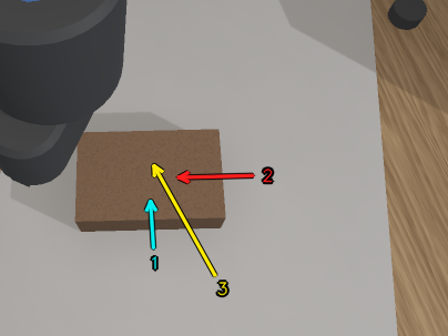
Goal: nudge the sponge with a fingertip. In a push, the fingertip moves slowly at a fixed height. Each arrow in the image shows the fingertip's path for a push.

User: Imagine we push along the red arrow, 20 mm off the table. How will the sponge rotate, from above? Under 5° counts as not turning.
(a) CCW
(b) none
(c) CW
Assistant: b
